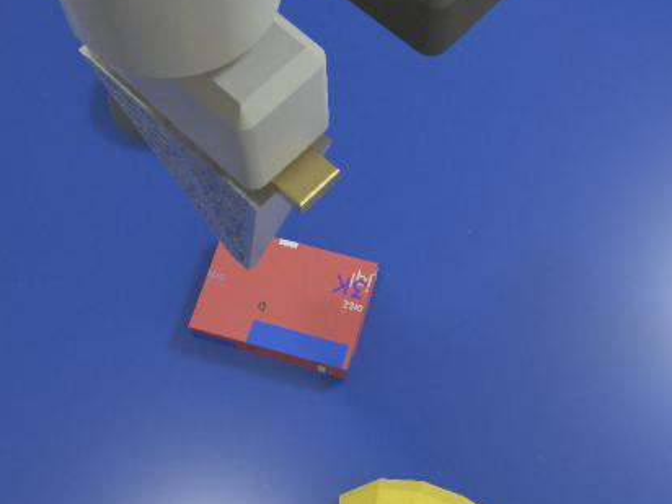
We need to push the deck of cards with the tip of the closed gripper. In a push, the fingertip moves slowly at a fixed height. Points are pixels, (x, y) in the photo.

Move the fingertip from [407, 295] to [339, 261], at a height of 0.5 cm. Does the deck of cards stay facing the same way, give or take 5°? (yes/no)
no
